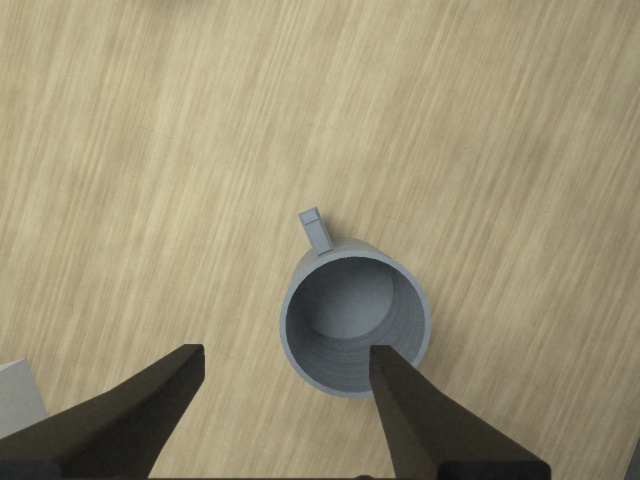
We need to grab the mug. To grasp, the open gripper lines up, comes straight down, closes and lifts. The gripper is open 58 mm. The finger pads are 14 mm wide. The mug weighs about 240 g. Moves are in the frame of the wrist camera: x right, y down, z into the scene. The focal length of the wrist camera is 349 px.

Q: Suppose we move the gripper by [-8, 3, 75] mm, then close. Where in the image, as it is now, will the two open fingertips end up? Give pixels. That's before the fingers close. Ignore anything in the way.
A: [235, 320] and [337, 320]

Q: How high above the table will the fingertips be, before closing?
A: 85 mm

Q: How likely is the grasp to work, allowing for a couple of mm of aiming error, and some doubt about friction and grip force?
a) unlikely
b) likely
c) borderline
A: c

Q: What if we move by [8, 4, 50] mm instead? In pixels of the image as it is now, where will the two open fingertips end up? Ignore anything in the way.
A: [253, 334] and [370, 335]

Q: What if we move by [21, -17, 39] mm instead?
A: [278, 294] and [402, 295]

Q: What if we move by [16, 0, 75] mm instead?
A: [277, 315] and [379, 315]

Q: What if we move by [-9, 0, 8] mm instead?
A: [187, 354] and [341, 354]
